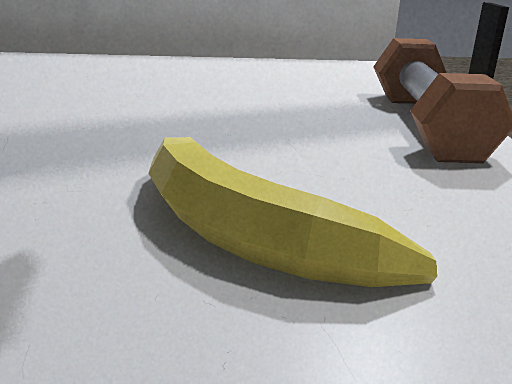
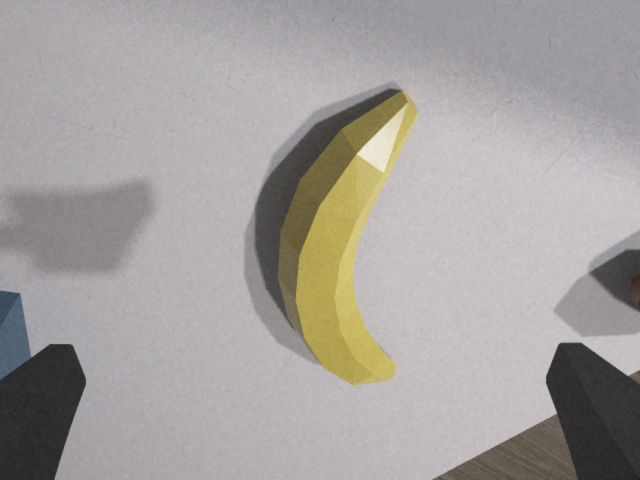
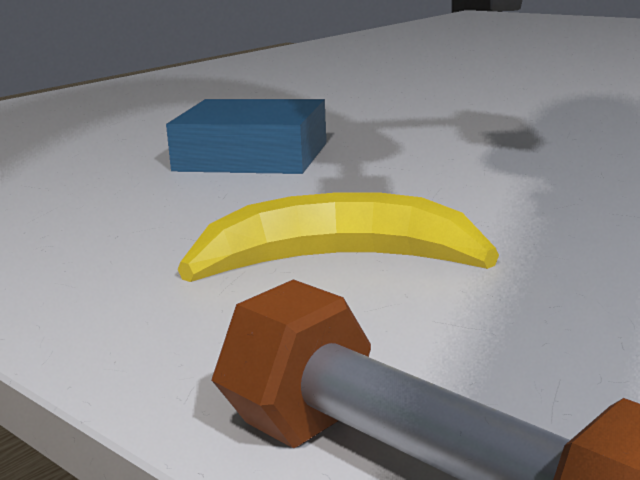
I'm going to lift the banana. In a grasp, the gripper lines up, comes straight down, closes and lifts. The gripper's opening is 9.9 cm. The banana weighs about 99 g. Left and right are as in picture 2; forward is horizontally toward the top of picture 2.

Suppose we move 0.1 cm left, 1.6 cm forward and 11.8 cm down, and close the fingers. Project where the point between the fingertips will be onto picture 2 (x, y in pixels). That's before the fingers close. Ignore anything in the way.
(312, 72)

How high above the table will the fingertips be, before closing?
1.6 cm

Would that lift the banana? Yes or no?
No
